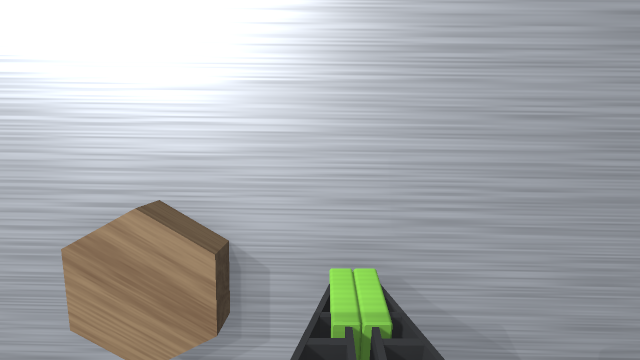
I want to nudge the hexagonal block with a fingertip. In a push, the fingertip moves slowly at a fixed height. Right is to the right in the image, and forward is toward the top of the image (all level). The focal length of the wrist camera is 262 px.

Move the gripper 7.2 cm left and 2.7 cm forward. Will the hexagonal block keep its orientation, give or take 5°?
No.

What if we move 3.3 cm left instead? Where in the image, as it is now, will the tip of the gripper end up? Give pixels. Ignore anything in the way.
(258, 289)

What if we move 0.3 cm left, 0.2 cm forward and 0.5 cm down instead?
(341, 279)
